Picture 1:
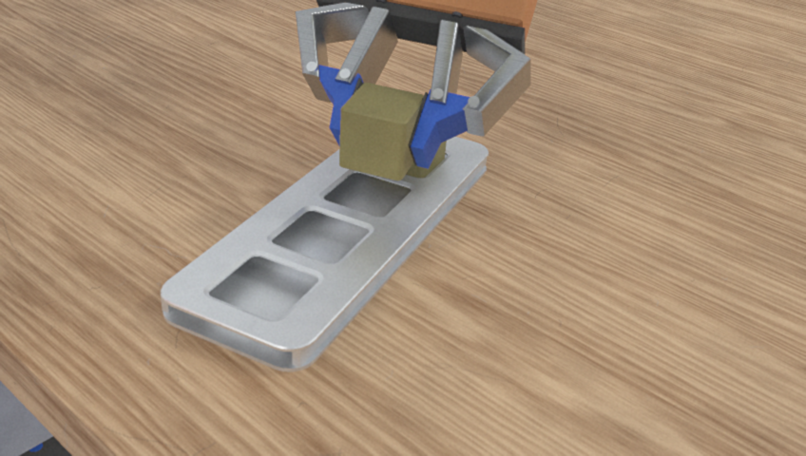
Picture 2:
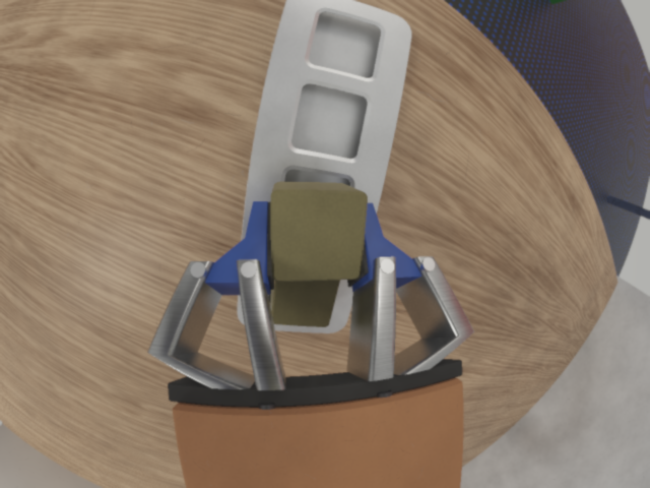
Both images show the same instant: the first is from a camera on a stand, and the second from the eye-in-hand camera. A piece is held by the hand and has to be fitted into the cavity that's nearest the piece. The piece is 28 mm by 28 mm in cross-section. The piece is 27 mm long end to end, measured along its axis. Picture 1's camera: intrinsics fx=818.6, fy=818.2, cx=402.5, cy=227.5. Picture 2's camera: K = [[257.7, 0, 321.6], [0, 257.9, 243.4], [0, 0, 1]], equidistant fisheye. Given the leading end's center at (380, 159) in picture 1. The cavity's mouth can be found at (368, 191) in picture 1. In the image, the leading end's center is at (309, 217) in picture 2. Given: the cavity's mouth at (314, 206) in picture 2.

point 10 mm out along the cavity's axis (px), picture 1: (369, 171)
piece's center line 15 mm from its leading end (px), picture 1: (382, 128)
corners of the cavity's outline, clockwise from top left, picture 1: (320, 196), (355, 168), (414, 186), (382, 217)
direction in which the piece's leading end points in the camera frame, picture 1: [-0.07, 0.81, 0.58]
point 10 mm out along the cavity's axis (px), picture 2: (317, 211)
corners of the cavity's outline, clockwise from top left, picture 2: (286, 168), (352, 179), (339, 241), (276, 233)
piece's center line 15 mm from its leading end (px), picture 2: (314, 227)
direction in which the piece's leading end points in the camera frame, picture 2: [-0.15, -0.32, 0.94]
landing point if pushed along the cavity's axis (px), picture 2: (304, 208)
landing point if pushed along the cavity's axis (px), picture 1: (378, 193)
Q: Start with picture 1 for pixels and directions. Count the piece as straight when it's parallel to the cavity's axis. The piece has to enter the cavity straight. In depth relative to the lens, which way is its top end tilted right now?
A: Toward the lens
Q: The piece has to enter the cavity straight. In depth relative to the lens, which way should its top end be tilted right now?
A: Away from the lens
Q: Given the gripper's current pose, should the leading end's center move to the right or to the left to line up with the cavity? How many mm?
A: left, 4.4 mm
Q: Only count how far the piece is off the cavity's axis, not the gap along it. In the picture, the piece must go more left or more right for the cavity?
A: More left
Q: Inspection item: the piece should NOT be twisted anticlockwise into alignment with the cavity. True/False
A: True
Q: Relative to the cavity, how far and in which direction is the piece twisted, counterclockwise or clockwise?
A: It's twisted 8° counterclockwise.
